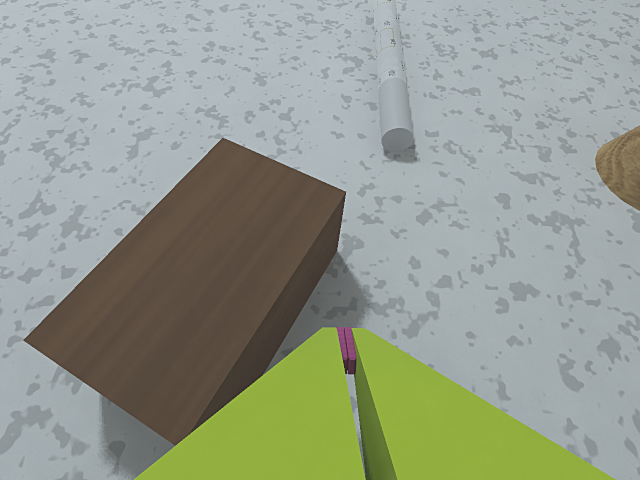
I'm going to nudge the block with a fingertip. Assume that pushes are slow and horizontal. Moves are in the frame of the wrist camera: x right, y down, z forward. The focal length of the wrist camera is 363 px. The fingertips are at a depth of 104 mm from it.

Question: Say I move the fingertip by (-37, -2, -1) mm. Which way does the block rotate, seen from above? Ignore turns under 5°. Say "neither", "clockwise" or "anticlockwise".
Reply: clockwise
